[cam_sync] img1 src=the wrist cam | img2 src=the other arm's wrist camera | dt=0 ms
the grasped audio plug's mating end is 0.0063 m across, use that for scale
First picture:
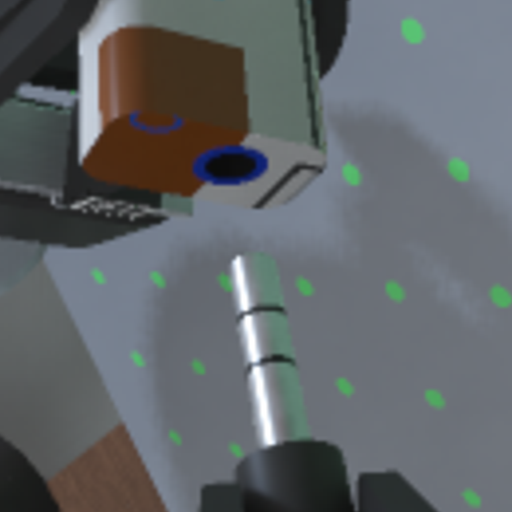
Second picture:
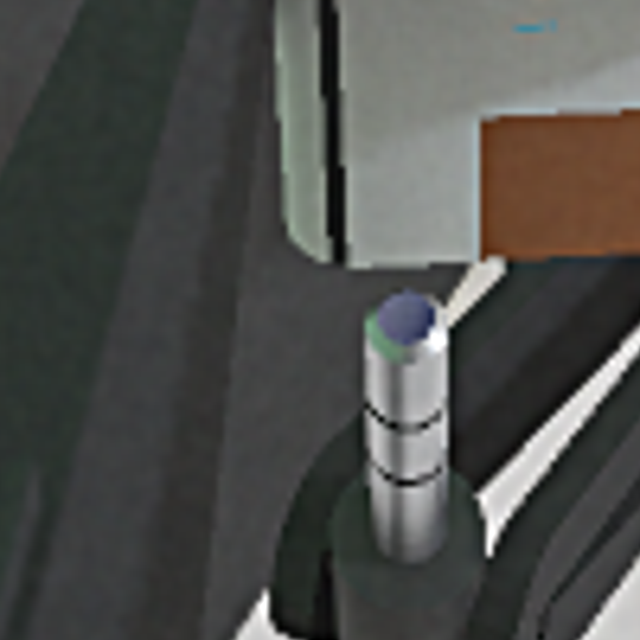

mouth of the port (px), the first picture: (230, 166)
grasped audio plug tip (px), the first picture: (251, 260)
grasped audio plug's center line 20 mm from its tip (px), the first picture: (275, 392)
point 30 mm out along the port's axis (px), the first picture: (246, 376)
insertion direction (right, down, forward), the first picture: [-0.07, -0.91, 0.40]
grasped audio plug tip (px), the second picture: (407, 318)
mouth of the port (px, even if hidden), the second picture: (451, 164)
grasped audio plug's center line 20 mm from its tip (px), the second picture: (408, 465)
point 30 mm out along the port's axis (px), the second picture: (455, 449)
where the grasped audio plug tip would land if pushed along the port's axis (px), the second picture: (404, 197)
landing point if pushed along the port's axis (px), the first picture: (245, 182)
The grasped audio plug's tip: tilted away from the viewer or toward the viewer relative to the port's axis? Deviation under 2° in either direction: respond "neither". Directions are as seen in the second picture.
toward
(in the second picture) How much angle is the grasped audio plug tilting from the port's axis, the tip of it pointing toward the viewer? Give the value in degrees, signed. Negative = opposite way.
9
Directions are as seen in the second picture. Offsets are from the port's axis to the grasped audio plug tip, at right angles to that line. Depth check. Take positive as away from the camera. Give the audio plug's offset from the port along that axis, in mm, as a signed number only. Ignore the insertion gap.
-3.3
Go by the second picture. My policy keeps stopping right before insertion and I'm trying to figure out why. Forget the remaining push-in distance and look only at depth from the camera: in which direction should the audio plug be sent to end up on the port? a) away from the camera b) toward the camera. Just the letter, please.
a
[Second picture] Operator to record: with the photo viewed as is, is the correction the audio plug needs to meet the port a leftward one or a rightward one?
Rightward
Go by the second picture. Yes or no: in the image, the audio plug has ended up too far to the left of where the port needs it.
Yes
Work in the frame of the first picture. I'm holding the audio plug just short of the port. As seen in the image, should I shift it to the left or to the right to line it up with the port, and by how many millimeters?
To the left, 1.8 mm
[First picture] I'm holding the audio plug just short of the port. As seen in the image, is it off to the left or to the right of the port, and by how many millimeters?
To the right, 1.8 mm
